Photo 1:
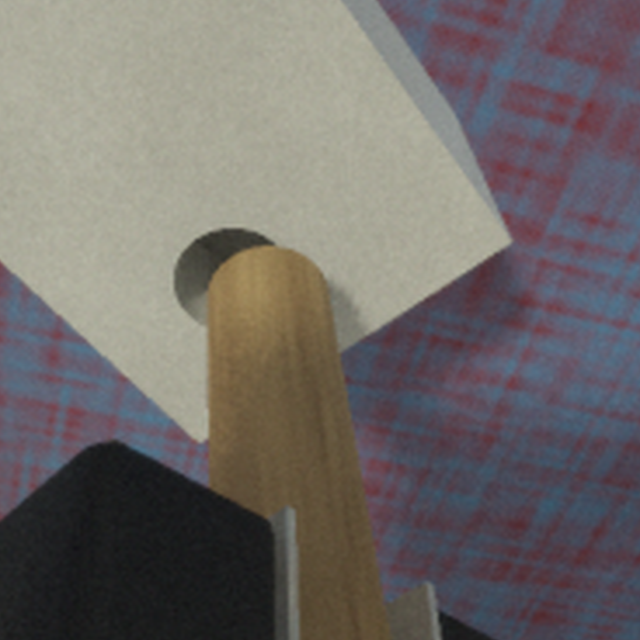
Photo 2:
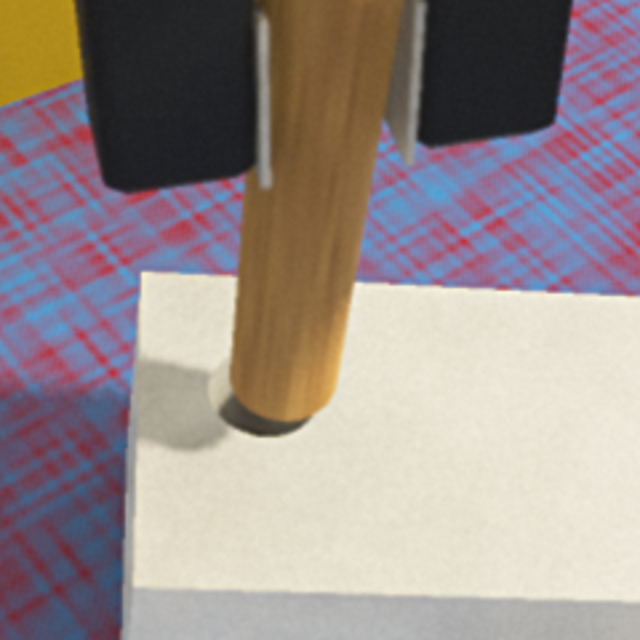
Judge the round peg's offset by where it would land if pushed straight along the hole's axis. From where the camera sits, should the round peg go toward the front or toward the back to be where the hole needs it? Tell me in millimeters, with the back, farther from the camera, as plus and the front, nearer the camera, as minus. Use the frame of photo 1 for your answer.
+3.5 mm

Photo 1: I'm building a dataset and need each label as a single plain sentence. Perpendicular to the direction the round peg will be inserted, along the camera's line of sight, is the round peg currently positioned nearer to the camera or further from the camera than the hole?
It is positioned nearer to the camera.

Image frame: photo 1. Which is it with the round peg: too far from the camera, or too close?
Too close to the camera, 3.5 mm.

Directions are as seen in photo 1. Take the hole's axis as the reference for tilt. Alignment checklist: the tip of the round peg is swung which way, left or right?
left

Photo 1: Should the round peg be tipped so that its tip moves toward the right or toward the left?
Its tip should move toward the right.

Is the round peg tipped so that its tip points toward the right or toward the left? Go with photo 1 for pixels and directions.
Its tip points toward the left.

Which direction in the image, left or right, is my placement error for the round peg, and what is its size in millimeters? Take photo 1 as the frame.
Right, 3.2 mm

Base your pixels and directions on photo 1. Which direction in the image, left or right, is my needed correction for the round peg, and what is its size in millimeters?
Left, 3.2 mm

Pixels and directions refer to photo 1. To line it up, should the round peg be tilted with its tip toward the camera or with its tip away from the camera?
Tilt it 2° with its tip away from the camera.

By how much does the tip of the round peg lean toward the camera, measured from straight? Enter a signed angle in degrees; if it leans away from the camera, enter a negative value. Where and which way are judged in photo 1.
2°
